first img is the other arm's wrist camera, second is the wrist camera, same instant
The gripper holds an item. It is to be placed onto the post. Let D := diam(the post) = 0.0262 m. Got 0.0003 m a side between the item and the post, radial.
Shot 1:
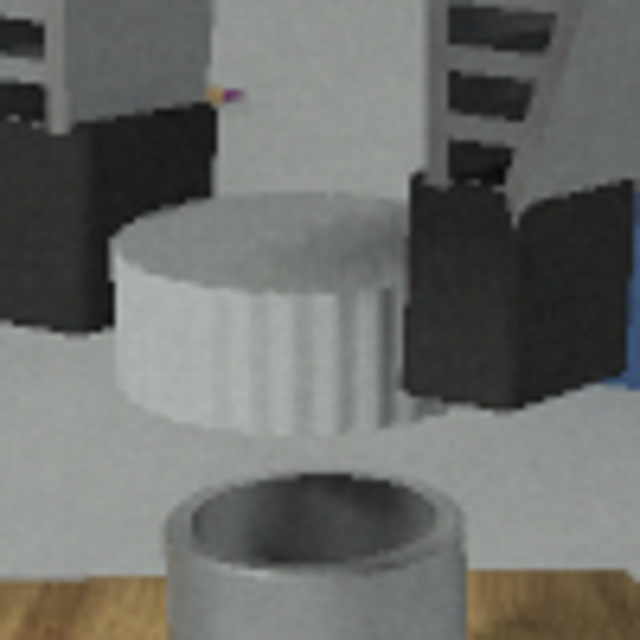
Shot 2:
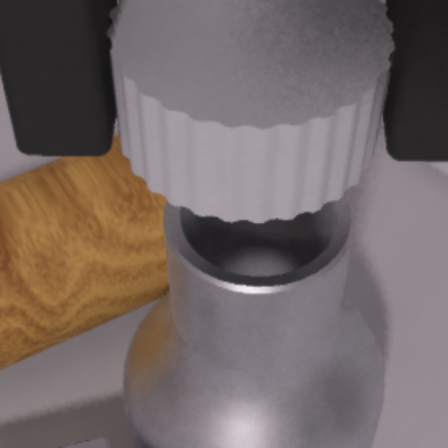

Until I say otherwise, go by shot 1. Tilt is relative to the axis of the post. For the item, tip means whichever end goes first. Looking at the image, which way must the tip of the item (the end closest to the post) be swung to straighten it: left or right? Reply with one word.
right
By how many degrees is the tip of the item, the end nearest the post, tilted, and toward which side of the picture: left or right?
2° to the left
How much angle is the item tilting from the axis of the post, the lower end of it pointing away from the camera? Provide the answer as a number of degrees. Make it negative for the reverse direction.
-1
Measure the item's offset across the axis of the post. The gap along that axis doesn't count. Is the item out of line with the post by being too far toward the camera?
No
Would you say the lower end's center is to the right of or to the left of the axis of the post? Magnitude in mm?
0.8 mm left
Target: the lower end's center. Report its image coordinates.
(299, 375)
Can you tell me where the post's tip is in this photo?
(313, 517)
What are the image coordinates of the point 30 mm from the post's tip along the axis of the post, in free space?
(302, 184)
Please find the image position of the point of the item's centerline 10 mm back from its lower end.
(299, 264)
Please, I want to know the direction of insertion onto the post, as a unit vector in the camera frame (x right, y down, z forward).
[0.04, 0.94, 0.33]
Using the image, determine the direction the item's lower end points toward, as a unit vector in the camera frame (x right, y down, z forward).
[0.01, 0.95, 0.32]
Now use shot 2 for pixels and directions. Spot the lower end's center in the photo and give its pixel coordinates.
(248, 128)
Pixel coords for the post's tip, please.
(259, 214)
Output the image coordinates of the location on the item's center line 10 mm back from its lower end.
(251, 48)
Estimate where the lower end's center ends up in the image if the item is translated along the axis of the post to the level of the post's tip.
(246, 208)
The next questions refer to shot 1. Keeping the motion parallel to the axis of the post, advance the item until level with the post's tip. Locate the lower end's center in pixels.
(304, 510)
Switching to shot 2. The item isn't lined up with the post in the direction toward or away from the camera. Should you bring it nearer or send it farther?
Nearer
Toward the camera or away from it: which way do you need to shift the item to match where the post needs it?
Toward
